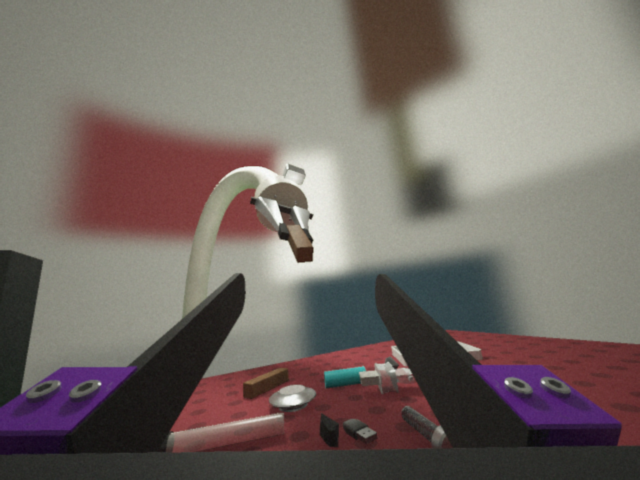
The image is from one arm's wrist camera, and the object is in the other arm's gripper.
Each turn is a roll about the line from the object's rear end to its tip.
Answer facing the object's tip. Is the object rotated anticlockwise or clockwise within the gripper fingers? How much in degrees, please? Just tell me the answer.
17° anticlockwise
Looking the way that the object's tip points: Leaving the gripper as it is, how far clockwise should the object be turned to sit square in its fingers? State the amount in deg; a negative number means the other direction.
-17
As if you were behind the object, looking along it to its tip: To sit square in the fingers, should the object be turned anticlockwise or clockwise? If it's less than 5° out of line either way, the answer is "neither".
Anticlockwise
